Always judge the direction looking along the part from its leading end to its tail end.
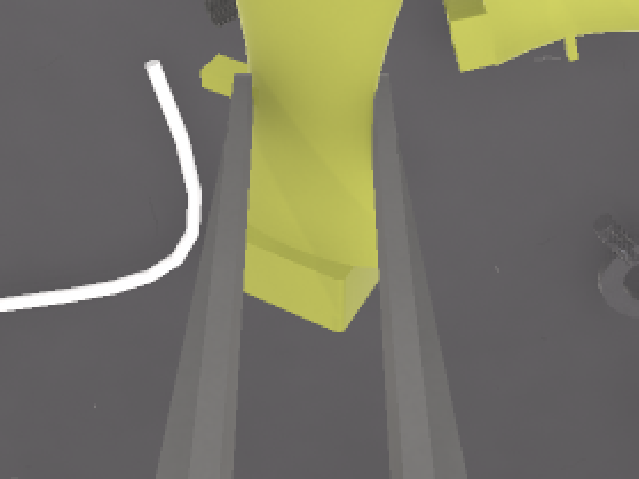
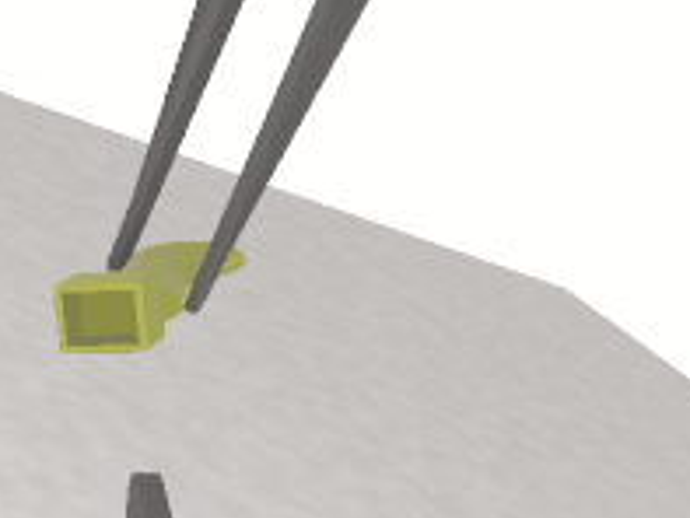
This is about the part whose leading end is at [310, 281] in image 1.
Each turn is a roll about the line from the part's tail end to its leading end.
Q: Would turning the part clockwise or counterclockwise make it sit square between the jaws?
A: clockwise
